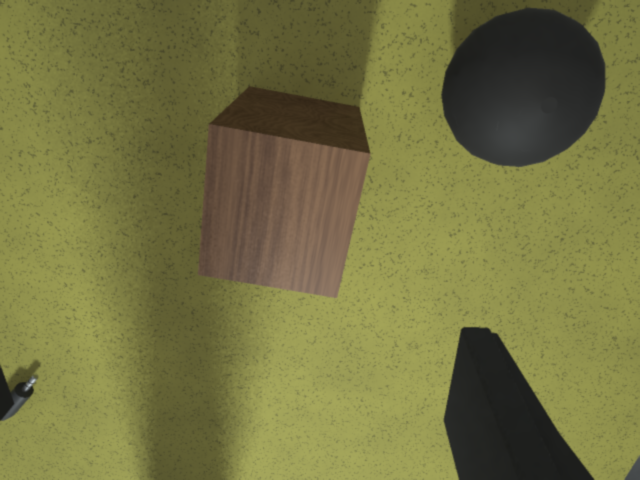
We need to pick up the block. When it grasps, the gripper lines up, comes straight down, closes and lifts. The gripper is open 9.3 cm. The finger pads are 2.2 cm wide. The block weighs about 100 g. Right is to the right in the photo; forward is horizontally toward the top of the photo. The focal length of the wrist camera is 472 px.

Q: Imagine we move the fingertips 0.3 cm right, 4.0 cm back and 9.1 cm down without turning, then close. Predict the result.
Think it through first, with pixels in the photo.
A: Open fingertips: (174, 286) and (397, 294)
Their height above the table: 4.1 cm
Way in: clear.
Between the pads: nothing. They close 0.6 cm to the side of it.
Answer: The fingers miss it, and close on air.

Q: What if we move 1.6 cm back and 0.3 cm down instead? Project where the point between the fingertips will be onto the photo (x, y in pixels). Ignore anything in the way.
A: (233, 411)

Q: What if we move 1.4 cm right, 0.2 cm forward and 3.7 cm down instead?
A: (303, 269)

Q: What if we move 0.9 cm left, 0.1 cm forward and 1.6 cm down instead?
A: (198, 316)

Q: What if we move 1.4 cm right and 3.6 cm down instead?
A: (301, 277)

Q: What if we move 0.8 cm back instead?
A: (227, 395)
